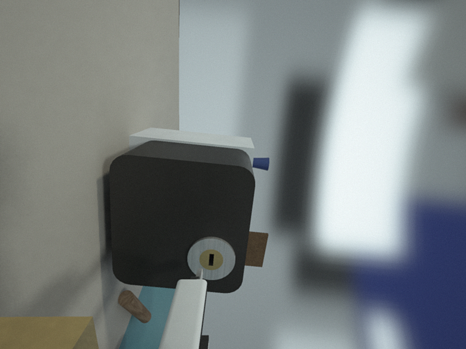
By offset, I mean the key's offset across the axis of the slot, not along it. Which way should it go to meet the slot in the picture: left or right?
Right

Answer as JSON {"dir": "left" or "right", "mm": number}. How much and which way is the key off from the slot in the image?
{"dir": "left", "mm": 4.4}

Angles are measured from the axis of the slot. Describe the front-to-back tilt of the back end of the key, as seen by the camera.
Leaning toward the camera

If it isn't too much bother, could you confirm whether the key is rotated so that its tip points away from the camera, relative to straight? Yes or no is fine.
Yes

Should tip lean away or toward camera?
toward
